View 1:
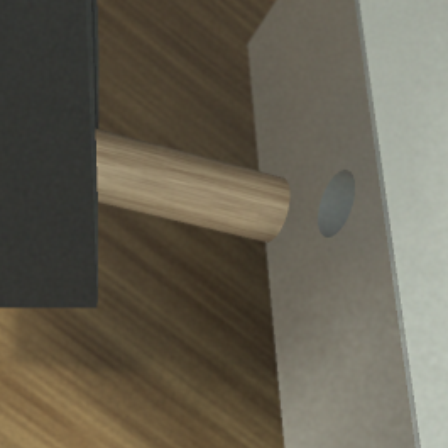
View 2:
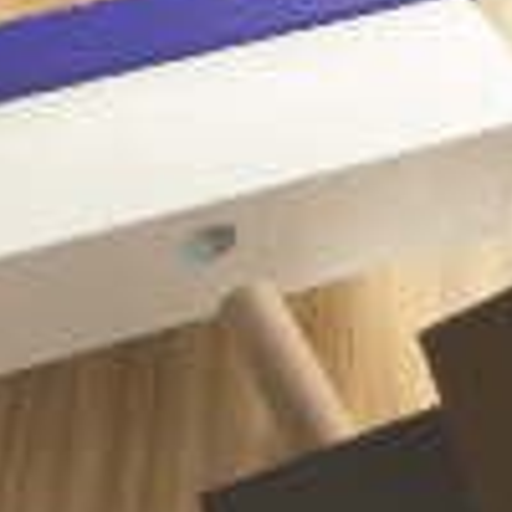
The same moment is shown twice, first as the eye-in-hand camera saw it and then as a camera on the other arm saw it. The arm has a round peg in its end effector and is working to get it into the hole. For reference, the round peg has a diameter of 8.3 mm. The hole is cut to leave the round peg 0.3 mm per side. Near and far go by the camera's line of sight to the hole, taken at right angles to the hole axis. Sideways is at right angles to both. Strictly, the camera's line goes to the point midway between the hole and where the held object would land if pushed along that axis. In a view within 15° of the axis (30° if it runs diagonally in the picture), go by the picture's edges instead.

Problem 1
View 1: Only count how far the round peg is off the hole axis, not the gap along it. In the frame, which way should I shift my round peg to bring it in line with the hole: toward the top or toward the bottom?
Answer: top

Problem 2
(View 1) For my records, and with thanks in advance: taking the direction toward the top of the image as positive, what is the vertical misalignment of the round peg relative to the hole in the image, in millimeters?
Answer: -2.9 mm

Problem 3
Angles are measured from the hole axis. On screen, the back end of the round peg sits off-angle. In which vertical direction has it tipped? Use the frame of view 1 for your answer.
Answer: Down

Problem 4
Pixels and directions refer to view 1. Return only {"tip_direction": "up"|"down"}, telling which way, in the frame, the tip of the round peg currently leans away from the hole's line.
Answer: {"tip_direction": "up"}

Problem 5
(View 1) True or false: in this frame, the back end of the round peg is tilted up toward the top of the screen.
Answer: False
